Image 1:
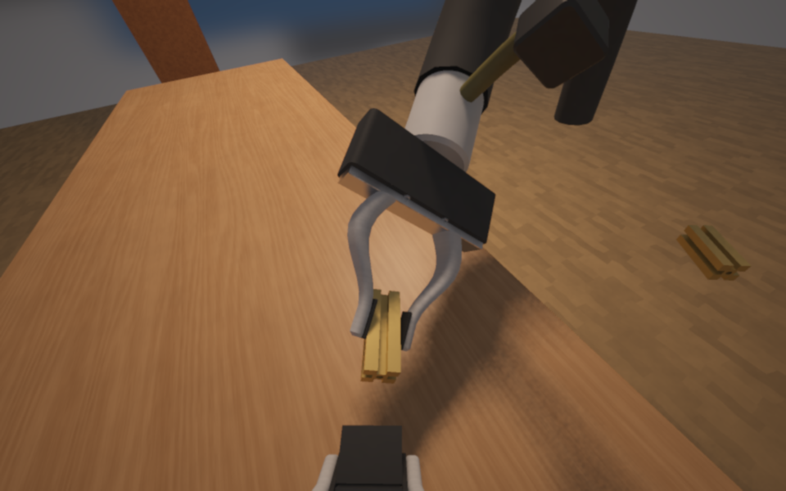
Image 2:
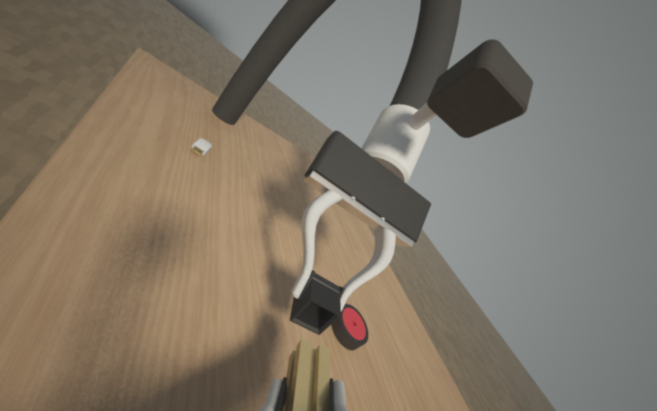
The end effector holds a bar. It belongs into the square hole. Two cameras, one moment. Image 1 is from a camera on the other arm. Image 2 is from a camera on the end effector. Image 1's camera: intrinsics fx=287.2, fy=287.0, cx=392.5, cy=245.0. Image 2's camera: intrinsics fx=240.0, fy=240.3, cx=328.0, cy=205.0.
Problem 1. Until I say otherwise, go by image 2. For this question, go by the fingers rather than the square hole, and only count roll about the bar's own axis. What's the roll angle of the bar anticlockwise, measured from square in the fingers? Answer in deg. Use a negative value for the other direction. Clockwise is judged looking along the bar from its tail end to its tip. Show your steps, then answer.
Across its tip, its midline runs from (295, 347) to (323, 356)
Square in the fingers, that would run from (294, 351) to (324, 352)
So it's rolled about 25° clockwise
So: -25
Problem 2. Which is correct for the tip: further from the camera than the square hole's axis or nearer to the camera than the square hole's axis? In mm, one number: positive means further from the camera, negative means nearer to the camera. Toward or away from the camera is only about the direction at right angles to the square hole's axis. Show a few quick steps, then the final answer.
Image 2: tip at (309, 352), square hole at (315, 318)
Image 1: tip at (379, 377), square hole at (373, 431)
Let g be the gap along the axis, d the offset away from image 2's camera, and s the offset to the right in image 2
s ≈ -2.2 mm
In image 2 it looks 20.0 mm out along the axis: 0.78 g + 0.62 d = 20.0
In image 1 it looks 25.7 mm out along the axis: 0.99 g - 0.14 d + 0.08 s = 25.7
Solving: g = 26.1 mm, d = -0.5 mm
So: -0.5
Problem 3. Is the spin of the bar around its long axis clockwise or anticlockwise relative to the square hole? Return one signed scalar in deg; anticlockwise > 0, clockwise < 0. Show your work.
Across its tip, its midline runs from (295, 347) to (323, 356)
Matched to the square hole, that would run from (296, 346) to (321, 357)
So it's rolled about 11° anticlockwise
So: 11
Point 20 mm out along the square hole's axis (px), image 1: (375, 388)
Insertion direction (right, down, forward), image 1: [-0.01, 0.74, -0.67]
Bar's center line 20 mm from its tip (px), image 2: (306, 386)
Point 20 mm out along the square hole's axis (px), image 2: (313, 343)
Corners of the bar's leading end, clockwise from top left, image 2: (301, 338), (330, 347), (316, 364), (289, 356)
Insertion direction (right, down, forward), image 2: [0.01, -0.44, 0.90]
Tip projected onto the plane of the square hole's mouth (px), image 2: (312, 317)
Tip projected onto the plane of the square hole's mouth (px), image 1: (377, 431)
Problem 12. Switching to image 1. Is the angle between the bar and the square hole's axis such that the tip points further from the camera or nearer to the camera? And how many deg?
0°
